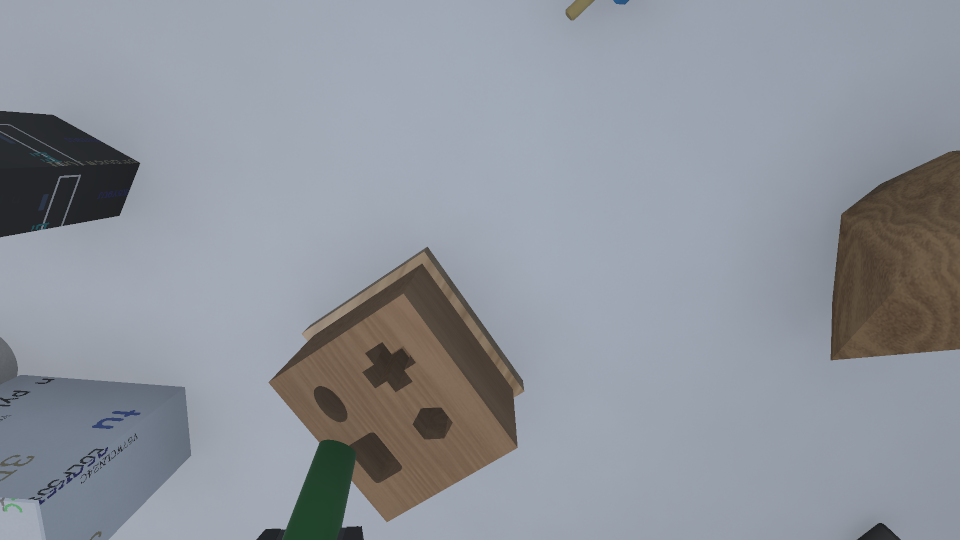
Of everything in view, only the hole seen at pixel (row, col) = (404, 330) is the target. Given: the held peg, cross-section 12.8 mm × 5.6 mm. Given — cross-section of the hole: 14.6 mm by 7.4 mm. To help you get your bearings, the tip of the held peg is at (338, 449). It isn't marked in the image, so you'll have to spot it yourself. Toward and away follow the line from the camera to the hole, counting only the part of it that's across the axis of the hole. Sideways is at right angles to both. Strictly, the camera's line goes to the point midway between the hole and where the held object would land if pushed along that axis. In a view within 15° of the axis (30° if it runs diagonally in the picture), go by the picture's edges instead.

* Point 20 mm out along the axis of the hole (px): (306, 442)
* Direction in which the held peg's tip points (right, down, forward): [-0.16, -0.09, 0.98]
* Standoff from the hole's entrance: 1.1 mm
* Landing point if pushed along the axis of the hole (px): (339, 447)
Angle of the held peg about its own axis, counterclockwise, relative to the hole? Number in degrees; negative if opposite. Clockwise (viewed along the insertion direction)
29
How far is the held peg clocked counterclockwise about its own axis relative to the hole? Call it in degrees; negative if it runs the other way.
29
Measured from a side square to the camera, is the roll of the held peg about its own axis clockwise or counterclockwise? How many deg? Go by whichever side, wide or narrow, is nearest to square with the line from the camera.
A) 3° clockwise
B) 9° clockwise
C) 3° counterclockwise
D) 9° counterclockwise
B
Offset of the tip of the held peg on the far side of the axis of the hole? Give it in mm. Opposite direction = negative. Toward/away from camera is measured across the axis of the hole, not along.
12.8
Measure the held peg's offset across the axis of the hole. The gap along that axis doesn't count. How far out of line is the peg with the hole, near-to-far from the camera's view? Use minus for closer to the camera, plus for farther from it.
+12.8 mm
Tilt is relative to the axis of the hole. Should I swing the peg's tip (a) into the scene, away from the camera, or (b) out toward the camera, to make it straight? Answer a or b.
b
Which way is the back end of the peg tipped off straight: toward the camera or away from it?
The back end is tipped toward the camera.
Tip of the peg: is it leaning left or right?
Left.
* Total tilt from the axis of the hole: 14°
